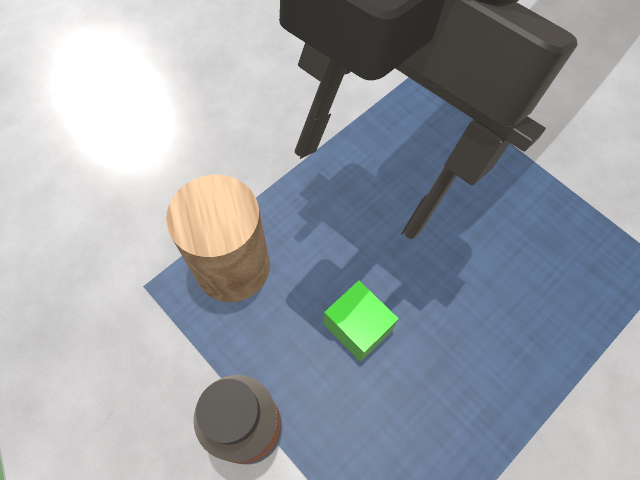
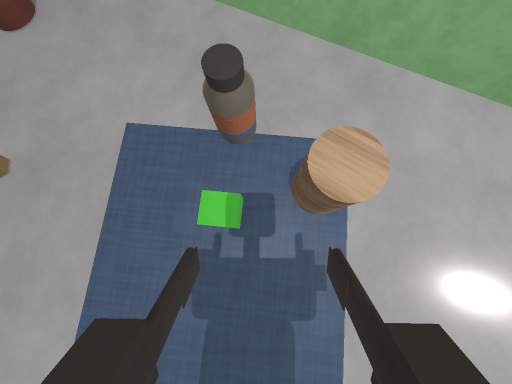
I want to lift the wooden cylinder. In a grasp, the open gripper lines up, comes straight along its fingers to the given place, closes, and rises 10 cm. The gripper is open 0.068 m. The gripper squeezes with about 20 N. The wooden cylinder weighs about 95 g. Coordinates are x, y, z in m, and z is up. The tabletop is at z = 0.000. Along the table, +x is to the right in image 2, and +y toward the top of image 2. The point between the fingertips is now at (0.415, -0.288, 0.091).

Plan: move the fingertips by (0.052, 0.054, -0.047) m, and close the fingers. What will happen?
It's held firmly, and lifts cleanly.

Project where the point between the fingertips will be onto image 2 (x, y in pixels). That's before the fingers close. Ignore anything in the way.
(328, 180)

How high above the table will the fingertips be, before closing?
0.044 m
